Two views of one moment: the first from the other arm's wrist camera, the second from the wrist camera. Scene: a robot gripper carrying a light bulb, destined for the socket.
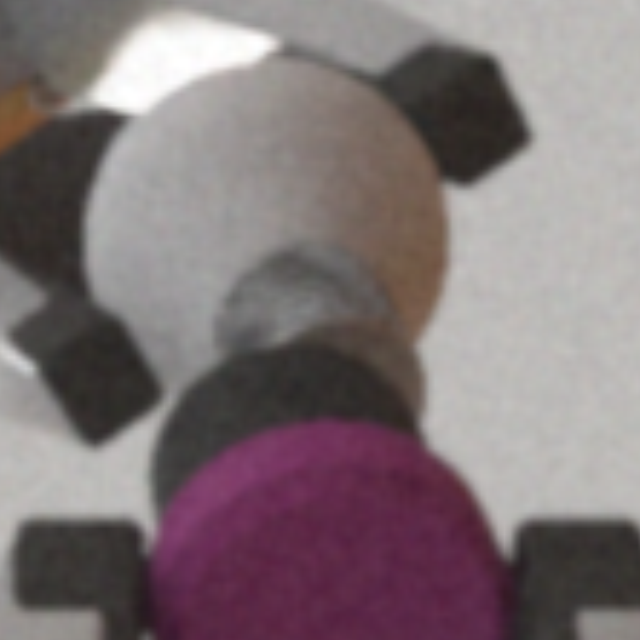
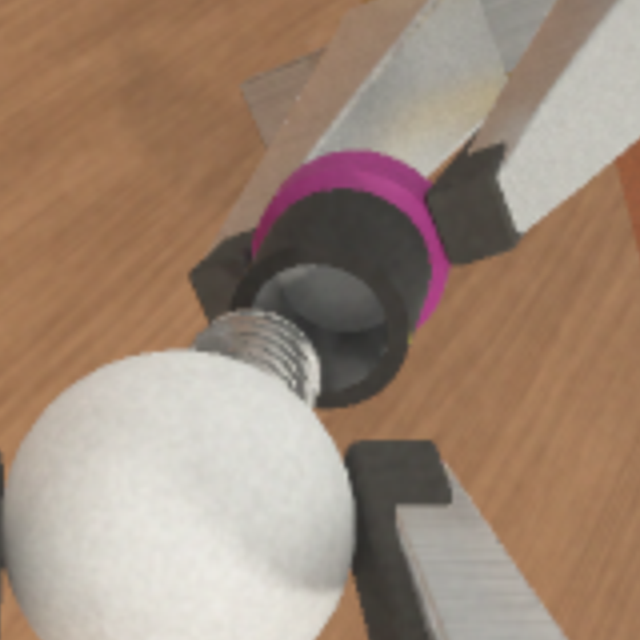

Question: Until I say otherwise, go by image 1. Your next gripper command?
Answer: Swing the light bulb's tail end 2 deg away from the camera, pivoting on its leading end. Move the light bulb 4.7 mm left. Then slide it straight in.
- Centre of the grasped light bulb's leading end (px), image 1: [336, 403]
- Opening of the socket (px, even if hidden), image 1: [287, 473]
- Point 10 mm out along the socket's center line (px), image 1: [270, 415]
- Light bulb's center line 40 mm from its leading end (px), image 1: [252, 209]
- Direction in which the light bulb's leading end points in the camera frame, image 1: [0.13, 0.50, -0.85]
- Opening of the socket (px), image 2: [317, 329]
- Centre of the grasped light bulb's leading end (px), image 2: [254, 369]
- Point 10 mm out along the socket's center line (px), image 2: [297, 374]
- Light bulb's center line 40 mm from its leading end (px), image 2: [150, 578]
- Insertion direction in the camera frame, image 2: [0.33, -0.55, 0.77]
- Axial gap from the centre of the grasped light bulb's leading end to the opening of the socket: 8.6 mm
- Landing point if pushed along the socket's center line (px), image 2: [273, 331]
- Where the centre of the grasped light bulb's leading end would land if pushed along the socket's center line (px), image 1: [354, 452]
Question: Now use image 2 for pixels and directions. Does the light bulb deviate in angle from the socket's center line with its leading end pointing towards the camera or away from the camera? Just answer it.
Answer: Away
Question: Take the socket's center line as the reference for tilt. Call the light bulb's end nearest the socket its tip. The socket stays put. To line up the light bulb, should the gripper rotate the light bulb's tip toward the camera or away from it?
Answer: Rotate the tip 3° toward the camera.
